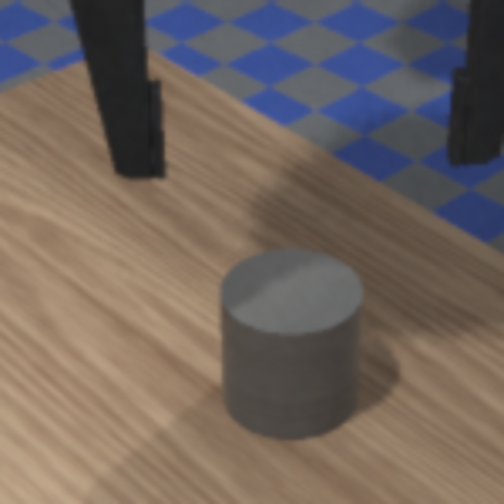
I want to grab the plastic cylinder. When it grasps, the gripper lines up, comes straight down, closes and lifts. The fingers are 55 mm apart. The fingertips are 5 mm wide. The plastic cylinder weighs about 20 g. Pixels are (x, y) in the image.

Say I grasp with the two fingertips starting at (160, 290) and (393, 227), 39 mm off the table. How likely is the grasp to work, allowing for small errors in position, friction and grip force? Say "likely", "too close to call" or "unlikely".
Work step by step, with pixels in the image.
Way in: clear.
Between the pads: nothing. They close 9 mm short of it.
Answer: unlikely
